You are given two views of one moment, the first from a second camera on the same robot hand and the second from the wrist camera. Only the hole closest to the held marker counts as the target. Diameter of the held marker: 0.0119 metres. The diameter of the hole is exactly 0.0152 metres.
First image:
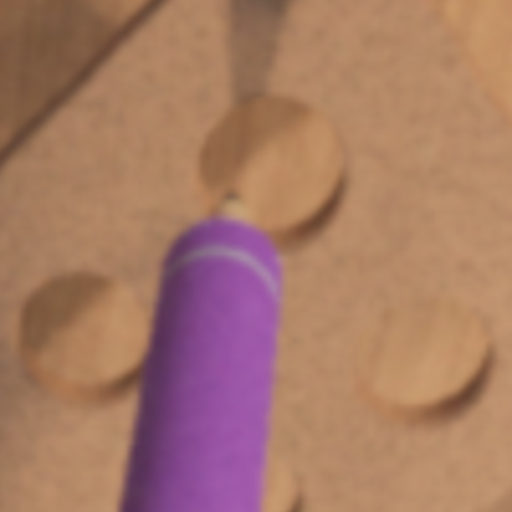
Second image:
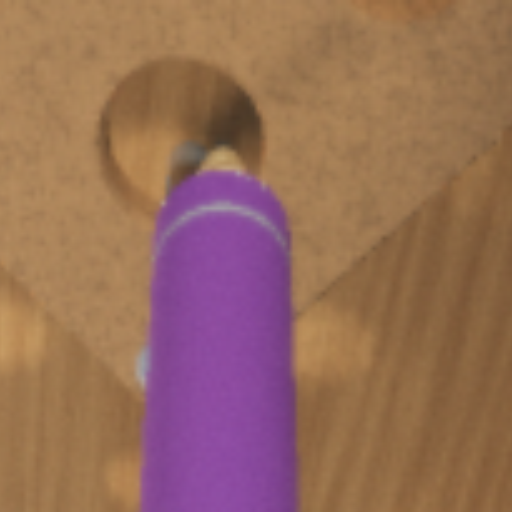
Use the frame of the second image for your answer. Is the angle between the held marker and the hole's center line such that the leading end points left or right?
Left
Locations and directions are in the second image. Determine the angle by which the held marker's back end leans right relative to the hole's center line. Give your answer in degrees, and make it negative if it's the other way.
2
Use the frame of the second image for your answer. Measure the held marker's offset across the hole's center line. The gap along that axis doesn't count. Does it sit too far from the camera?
No.
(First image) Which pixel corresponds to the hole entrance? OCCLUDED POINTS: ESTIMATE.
(269,177)
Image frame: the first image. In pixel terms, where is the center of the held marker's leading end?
(232,197)
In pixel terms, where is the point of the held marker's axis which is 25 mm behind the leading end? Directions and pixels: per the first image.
(215,320)
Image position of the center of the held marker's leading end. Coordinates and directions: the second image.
(223,146)
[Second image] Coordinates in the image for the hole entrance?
(184,150)
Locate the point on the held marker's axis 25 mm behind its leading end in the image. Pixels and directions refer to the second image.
(221,285)
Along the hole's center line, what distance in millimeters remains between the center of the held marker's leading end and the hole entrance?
2.0 mm
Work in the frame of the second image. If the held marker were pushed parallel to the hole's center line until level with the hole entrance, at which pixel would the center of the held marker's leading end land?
(223,137)
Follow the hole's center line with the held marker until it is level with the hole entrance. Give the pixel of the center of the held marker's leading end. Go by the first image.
(232,188)
